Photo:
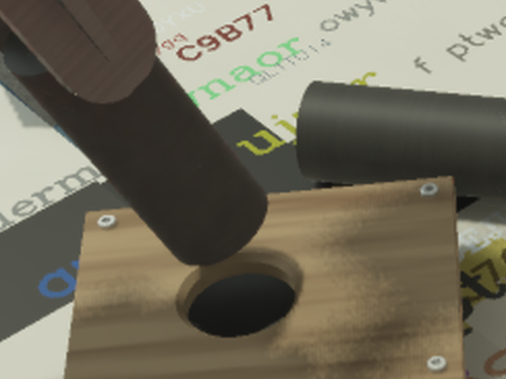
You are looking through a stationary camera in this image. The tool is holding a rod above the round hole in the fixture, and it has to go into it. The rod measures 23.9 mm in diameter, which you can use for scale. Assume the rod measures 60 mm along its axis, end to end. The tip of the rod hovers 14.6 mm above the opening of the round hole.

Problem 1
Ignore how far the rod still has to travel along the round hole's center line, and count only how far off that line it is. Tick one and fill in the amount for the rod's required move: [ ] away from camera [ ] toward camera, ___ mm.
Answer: Toward camera, 7.3 mm

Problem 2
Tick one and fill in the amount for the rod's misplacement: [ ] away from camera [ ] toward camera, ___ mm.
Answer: Away from camera, 7.3 mm

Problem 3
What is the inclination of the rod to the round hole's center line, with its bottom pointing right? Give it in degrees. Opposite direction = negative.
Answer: 20

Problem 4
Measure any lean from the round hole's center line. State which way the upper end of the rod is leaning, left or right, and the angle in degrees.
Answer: Left, 20 degrees

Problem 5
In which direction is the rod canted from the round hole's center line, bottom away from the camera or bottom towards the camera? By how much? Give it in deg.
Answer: Away, 1 degree

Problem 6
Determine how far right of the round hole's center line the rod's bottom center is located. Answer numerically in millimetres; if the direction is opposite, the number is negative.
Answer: -0.2
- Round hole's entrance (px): [238, 293]
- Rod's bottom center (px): [219, 222]
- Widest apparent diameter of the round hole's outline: 113 px
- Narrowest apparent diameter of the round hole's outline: 73 px
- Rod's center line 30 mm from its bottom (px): [141, 130]
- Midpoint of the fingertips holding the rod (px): [95, 63]
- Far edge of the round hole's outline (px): [229, 258]
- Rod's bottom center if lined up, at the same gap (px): [225, 243]
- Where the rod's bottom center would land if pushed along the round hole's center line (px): [232, 272]
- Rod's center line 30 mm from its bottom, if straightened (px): [190, 109]
